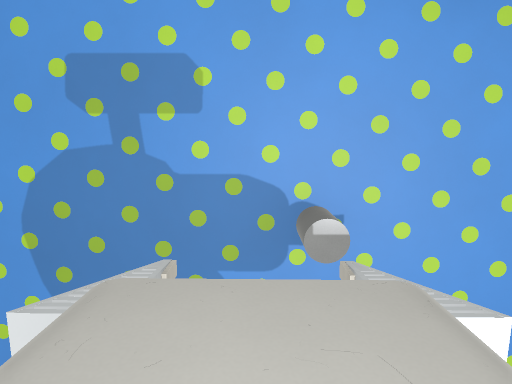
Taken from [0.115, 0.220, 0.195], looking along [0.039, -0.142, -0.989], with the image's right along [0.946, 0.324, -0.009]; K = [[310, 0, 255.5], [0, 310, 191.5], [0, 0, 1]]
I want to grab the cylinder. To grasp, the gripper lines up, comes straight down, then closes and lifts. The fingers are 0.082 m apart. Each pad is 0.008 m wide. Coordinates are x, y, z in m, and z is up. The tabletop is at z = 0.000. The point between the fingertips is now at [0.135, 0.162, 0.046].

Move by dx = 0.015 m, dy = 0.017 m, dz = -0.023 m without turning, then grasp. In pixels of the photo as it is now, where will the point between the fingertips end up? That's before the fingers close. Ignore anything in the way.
[293, 234]

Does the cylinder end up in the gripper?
Yes
